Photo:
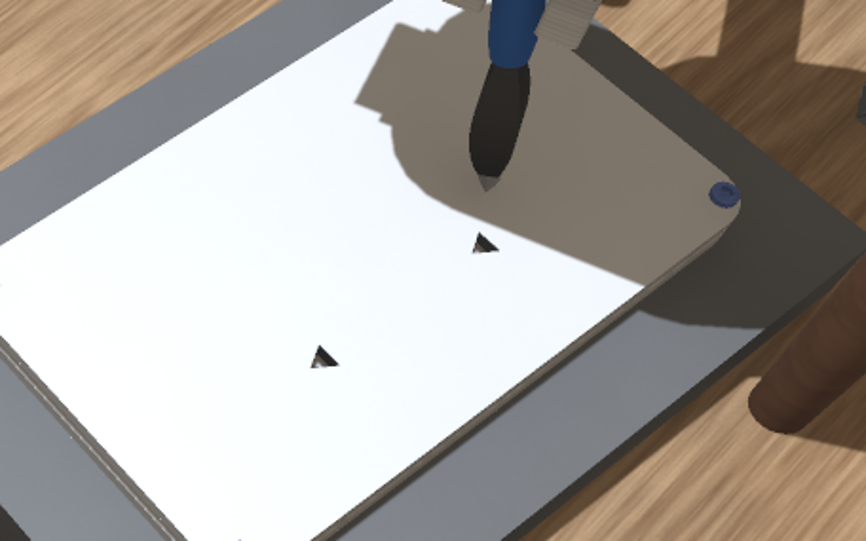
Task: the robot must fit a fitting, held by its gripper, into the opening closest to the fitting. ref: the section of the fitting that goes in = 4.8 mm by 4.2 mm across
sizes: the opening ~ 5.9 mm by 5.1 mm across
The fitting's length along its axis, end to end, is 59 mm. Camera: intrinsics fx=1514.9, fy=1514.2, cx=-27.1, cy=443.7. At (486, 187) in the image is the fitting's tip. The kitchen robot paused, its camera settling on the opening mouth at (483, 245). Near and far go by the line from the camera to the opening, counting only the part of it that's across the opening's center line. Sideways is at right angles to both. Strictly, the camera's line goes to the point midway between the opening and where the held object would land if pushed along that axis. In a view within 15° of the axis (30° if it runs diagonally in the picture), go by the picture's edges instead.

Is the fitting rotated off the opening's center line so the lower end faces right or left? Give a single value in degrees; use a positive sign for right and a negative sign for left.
13
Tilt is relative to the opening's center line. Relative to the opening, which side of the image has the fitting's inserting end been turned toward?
Right
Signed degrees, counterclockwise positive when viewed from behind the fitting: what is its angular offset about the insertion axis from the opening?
+30
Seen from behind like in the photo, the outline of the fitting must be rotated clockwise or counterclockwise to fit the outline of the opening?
clockwise
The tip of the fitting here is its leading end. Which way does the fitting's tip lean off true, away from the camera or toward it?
Toward
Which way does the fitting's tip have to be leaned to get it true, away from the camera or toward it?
Away
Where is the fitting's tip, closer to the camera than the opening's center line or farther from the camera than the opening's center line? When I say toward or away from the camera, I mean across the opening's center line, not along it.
Farther
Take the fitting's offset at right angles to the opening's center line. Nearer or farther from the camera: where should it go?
nearer
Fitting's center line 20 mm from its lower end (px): (499, 116)
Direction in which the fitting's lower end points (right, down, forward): [0.13, 0.63, 0.77]
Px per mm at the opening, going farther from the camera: 3.6
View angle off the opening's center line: 40 deg
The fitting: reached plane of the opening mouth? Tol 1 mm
Yes
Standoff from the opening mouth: 1 mm
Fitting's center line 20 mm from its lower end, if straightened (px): (516, 128)
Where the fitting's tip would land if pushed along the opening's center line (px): (486, 189)
